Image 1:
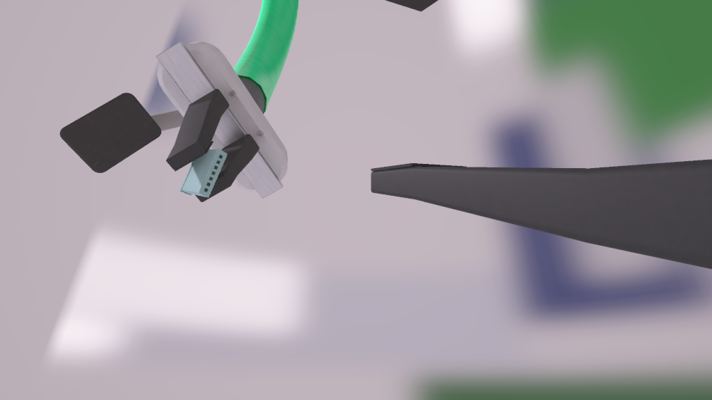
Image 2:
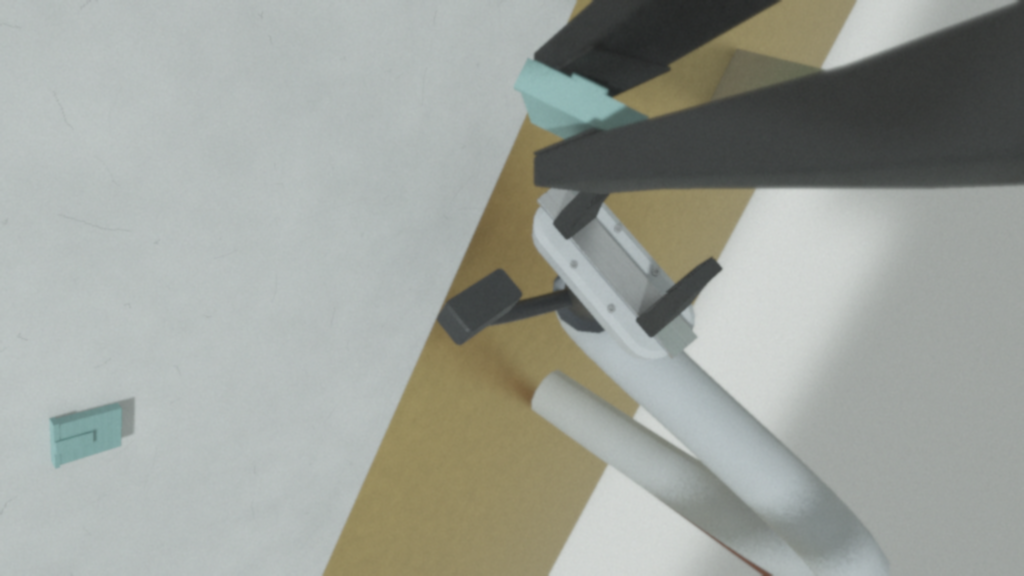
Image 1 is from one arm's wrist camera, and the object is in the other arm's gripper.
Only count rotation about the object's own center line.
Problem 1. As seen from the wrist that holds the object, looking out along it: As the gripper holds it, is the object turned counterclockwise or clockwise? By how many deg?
Clockwise, 28 deg

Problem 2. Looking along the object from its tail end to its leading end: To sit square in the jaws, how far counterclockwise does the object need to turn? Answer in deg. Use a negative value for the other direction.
28

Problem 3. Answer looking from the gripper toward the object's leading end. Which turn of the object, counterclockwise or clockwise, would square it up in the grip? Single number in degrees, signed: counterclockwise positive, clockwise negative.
28

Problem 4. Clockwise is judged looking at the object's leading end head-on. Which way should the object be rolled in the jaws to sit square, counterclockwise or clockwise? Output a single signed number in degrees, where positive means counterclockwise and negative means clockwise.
-28
